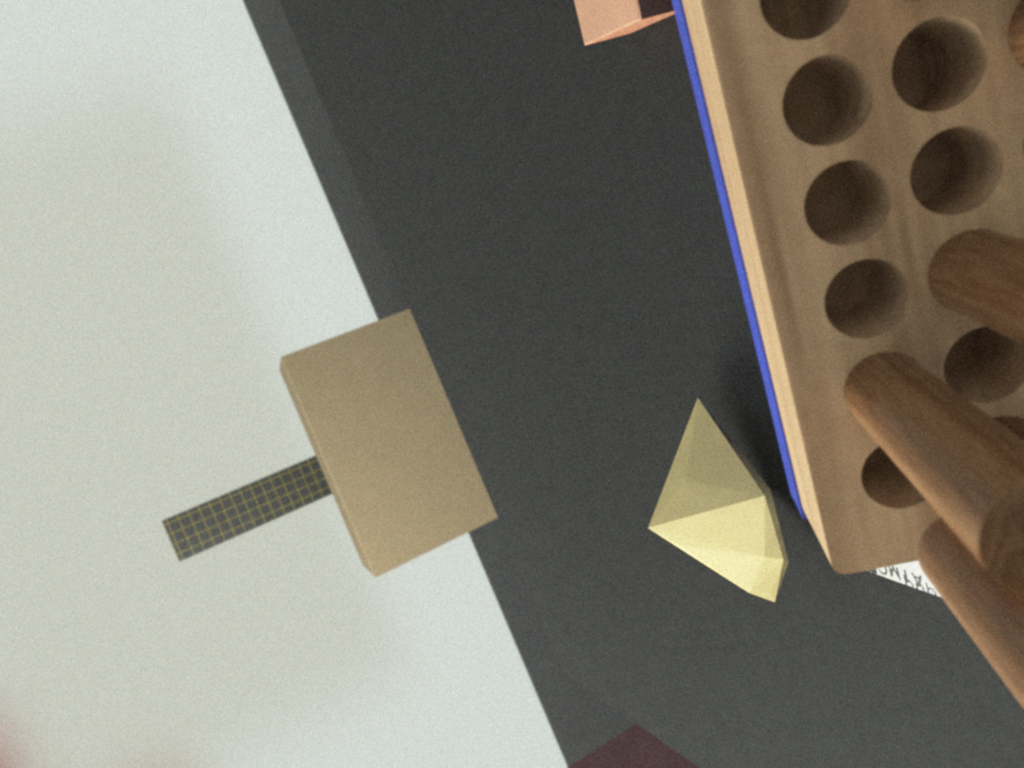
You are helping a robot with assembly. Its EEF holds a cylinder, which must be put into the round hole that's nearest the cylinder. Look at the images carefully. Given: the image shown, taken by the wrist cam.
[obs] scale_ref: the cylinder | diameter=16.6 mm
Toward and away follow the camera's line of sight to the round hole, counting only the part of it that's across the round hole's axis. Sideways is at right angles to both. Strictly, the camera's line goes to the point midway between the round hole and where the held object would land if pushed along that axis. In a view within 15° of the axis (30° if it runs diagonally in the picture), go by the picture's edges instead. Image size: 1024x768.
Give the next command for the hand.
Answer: It's lined up and straight, so push it straight in.
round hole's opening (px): (901, 473)
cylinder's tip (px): (966, 550)
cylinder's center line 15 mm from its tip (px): (1008, 597)
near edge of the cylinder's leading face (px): (939, 518)
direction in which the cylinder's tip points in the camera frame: [0.13, -0.29, 0.95]
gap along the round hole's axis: 33.3 mm
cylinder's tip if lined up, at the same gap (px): (966, 550)
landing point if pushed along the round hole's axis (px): (901, 474)
